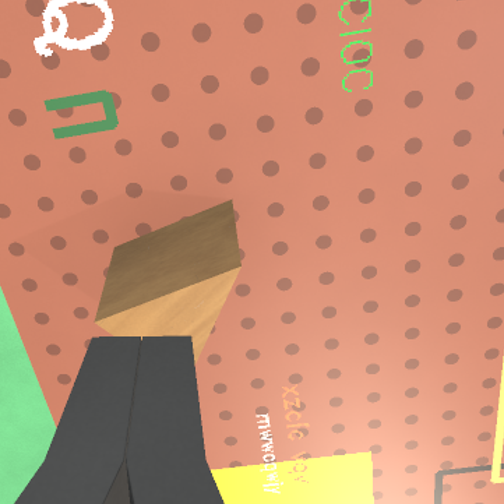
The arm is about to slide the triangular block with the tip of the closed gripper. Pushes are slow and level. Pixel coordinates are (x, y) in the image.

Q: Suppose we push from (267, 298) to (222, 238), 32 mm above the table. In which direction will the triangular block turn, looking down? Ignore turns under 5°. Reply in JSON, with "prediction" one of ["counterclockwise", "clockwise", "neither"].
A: {"prediction": "counterclockwise"}
